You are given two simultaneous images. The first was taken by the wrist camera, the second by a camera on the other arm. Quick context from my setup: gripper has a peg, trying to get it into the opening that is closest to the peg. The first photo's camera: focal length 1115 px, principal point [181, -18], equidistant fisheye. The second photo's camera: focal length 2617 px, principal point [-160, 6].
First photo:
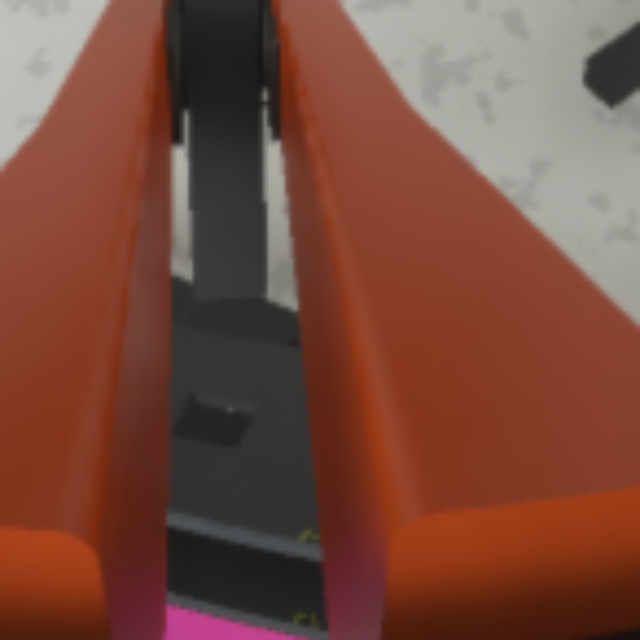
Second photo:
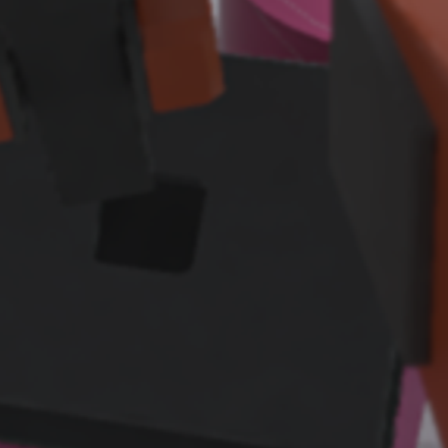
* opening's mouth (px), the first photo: [211, 418]
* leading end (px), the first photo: [230, 281]
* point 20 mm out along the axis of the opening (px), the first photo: [211, 286]
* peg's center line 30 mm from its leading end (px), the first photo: [222, 38]
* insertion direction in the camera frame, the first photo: [0.02, 0.96, 0.27]
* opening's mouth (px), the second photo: [148, 220]
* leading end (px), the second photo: [99, 153]
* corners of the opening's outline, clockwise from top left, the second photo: [107, 166], [209, 179], [191, 276], [88, 261]
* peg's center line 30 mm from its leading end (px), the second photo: [64, 24]
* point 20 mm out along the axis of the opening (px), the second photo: [122, 137]
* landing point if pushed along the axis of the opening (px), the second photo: [127, 235]
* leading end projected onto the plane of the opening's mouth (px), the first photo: [229, 413]

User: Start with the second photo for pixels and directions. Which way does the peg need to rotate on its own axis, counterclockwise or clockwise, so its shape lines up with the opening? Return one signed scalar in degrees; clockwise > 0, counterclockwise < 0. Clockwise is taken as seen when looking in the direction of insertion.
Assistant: 21

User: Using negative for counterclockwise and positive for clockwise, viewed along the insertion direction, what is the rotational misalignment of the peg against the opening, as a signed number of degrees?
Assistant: -21°

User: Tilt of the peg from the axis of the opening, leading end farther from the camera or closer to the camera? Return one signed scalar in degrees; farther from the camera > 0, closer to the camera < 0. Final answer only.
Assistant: 4

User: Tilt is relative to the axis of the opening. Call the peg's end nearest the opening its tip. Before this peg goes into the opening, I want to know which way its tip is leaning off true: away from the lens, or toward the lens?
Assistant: Away from the lens

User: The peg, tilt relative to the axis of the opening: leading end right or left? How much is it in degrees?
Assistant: left, 1 deg

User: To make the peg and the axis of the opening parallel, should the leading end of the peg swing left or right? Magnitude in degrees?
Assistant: right, 1 deg

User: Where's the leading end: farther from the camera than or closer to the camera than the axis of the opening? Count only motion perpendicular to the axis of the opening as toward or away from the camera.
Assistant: closer

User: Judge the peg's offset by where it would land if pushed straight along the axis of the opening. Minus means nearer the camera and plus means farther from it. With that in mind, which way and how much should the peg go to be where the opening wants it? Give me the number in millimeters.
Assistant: +0.8 mm
